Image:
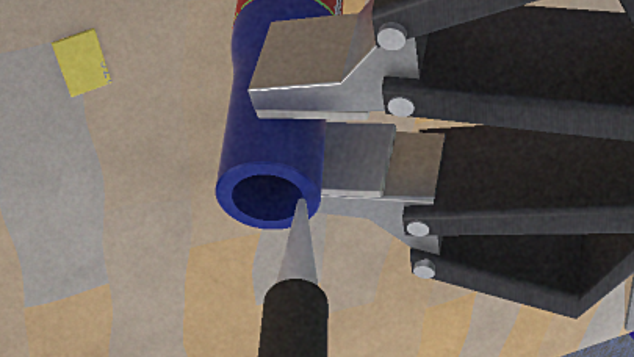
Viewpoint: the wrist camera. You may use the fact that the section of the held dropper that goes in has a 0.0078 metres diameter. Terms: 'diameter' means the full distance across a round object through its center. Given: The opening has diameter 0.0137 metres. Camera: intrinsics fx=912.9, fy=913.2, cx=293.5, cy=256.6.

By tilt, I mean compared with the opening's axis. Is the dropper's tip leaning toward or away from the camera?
It's leaning away from the camera.
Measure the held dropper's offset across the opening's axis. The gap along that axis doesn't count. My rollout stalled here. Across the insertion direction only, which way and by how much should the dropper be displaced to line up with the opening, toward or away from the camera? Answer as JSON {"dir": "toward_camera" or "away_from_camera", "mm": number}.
{"dir": "away_from_camera", "mm": 1}
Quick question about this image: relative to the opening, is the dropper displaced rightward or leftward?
It's displaced rightward.
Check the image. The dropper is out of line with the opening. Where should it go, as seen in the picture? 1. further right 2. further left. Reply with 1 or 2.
2
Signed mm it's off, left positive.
-6 mm
